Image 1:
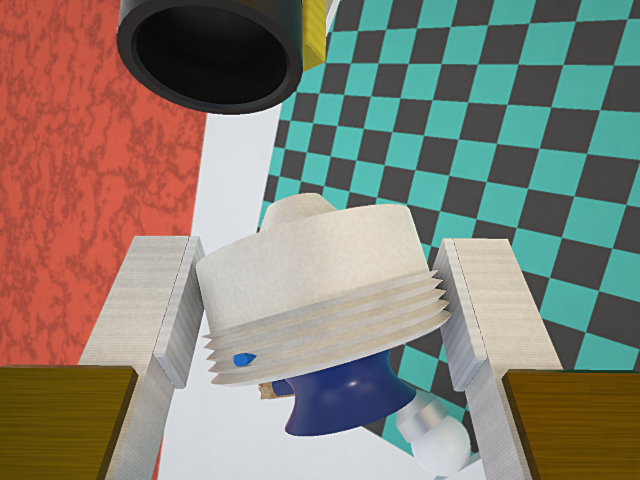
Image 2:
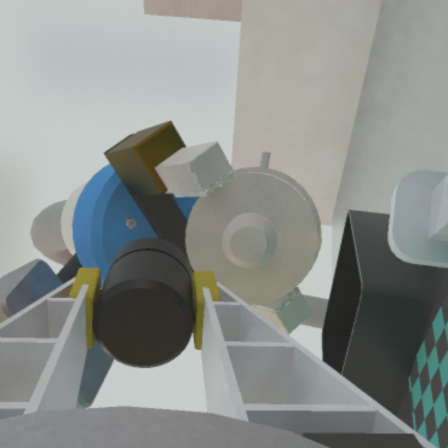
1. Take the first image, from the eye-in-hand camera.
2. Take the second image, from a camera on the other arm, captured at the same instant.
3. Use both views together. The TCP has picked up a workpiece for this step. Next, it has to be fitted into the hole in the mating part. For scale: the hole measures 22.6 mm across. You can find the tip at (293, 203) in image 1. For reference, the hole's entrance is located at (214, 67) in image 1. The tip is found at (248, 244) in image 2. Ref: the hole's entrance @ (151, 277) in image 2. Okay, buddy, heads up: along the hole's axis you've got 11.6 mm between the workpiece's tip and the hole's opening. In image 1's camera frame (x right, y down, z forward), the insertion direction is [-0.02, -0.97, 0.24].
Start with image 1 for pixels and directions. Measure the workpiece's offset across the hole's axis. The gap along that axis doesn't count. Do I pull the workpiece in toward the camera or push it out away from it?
Pull it in toward the camera, 30.4 mm.

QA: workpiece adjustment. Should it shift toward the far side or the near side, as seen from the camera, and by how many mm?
Near side, 30.4 mm

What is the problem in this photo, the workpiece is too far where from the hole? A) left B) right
B

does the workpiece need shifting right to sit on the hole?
no

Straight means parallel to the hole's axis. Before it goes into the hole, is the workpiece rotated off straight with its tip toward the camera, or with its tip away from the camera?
It's rotated with its tip toward the camera.

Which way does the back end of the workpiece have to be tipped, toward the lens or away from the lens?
Toward the lens

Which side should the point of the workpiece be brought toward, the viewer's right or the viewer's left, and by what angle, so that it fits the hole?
The viewer's right, 15°

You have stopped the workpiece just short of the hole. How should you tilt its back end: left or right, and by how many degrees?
Left, 15°
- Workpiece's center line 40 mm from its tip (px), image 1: (342, 379)
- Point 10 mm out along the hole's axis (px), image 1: (211, 125)
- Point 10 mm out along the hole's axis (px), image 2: (153, 266)
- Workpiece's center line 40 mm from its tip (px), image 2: (255, 230)
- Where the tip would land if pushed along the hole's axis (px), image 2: (251, 255)
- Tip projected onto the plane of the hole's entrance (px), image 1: (293, 156)
